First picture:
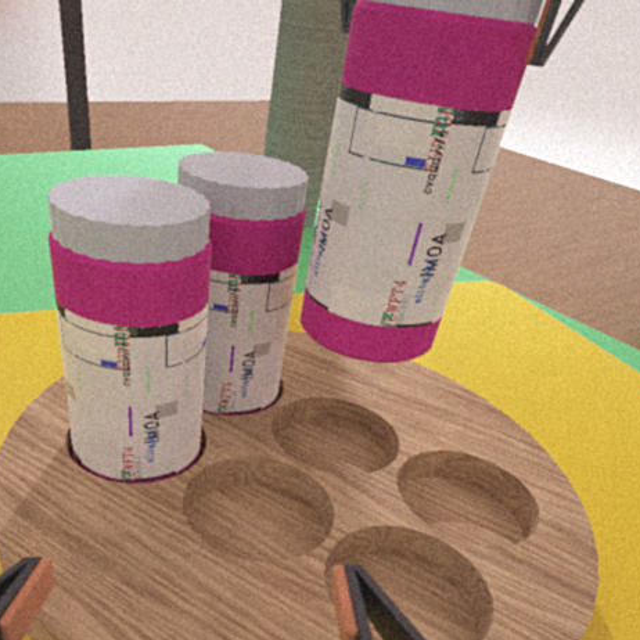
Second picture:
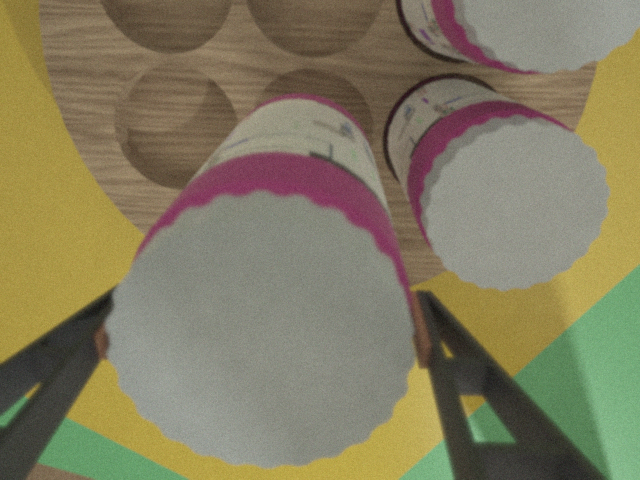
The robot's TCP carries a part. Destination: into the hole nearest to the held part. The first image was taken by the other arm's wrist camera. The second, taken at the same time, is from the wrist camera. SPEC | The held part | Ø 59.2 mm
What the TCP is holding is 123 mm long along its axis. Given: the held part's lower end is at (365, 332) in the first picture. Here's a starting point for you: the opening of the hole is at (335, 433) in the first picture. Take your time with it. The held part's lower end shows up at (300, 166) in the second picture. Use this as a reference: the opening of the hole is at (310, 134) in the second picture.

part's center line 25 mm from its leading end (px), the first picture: (379, 276)
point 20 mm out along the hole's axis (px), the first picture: (343, 399)
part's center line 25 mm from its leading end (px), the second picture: (296, 185)
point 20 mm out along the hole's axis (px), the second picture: (308, 143)
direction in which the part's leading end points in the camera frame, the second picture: [0.03, -0.41, 0.91]
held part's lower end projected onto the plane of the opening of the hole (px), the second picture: (307, 137)
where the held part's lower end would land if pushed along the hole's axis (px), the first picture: (339, 432)
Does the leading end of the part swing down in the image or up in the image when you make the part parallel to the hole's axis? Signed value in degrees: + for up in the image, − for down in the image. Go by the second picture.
-1
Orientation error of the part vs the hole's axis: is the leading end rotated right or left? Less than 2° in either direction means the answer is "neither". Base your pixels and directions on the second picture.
neither
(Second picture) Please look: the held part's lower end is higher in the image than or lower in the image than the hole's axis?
lower
